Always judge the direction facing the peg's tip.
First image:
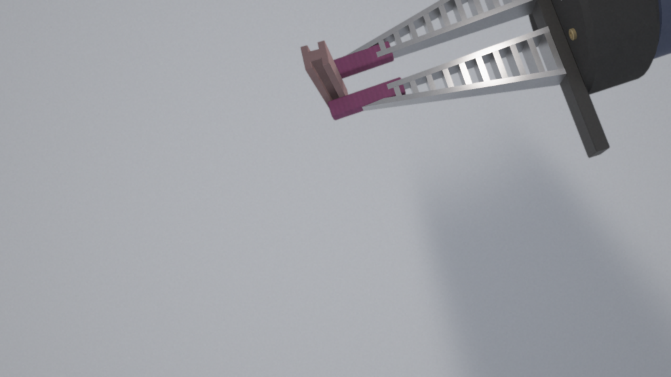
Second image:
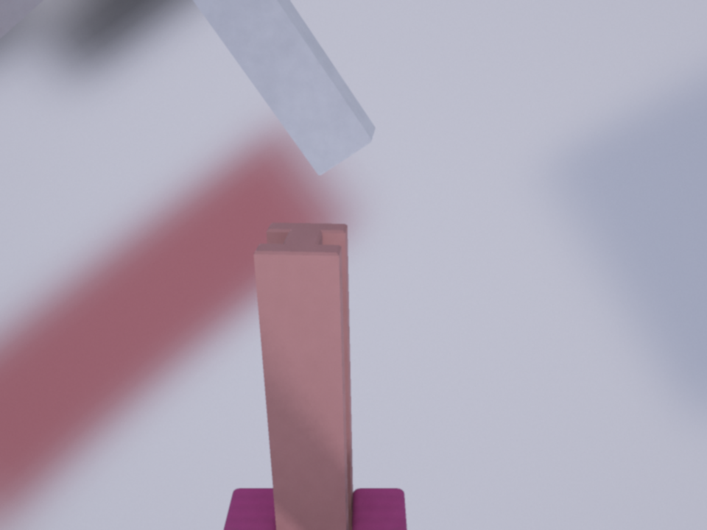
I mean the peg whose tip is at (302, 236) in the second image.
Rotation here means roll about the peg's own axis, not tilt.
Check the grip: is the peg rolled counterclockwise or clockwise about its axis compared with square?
Clockwise
